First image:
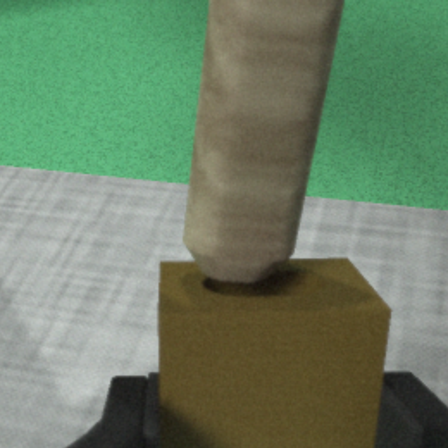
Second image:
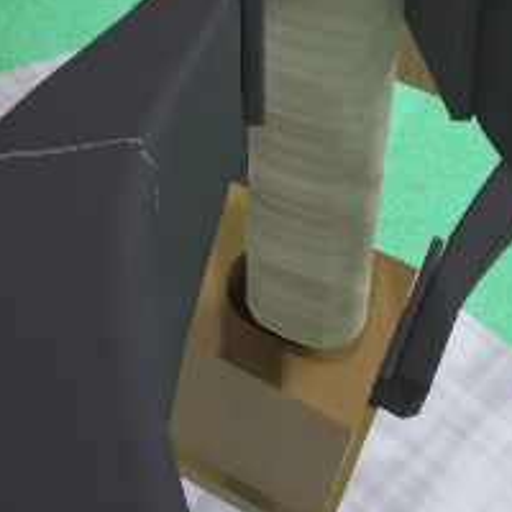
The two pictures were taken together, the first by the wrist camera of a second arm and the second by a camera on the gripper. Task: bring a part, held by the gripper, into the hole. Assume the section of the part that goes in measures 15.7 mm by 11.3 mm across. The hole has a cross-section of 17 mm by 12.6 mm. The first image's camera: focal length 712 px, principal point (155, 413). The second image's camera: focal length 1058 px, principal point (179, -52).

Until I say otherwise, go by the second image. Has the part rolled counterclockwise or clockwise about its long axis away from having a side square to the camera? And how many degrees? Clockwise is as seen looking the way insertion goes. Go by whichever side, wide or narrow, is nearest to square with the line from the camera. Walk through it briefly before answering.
Across its leading end, its midline runs from (271, 308) to (339, 333)
Square to the camera, that would run from (269, 316) to (340, 324)
So it's rolled about 16° clockwise
So: clockwise, 16 deg

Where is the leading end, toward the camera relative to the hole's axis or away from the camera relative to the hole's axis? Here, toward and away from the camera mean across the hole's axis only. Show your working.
The second image: leading end at (305, 320), hole at (286, 294)
The first image: leading end at (233, 272), hole at (262, 282)
Let g be the gap along the axis, d the offset away from the second image's camera, and s the offset to the right in the second image
s ≈ 3.1 mm
In the second image it looks -2.7 mm out along the axis: 0.47 g + 0.88 d - 0.02 s = -2.7
In the first image it looks 1.4 mm out along the axis: 0.96 g - 0.27 d - 0.1 s = 1.4
Solving: g = 0.8 mm, d = -3.4 mm
So: toward

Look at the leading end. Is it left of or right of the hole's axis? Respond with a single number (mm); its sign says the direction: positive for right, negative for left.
3.1

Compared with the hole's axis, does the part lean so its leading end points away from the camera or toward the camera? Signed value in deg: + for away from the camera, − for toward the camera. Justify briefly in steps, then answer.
If it were straight, the part would be seen about 27° from end-on
It's seen about 34° from end-on
Its rear end leans 34 - 27 = 7° away from the camera, so its leading end points toward the camera
So: -7

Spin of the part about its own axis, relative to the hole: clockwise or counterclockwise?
counterclockwise
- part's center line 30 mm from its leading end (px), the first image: (270, 36)
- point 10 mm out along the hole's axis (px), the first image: (265, 209)
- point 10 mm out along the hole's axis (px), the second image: (293, 256)
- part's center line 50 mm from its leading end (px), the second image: (323, 34)
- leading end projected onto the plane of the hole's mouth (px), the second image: (304, 323)
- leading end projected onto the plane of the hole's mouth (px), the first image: (233, 277)

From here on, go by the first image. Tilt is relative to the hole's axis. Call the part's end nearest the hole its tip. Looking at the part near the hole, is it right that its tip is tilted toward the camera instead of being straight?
No

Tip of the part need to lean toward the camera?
Yes
